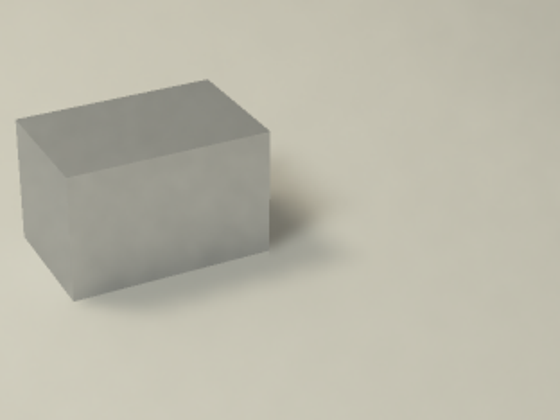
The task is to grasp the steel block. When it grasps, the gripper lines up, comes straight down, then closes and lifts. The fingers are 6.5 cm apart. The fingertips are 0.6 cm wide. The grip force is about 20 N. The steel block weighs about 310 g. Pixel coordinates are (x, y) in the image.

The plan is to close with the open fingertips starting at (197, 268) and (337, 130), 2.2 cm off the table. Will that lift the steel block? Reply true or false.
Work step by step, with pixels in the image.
Way in: clear.
Between the pads: nothing. They close 0.4 cm to the side of it.
Answer: false
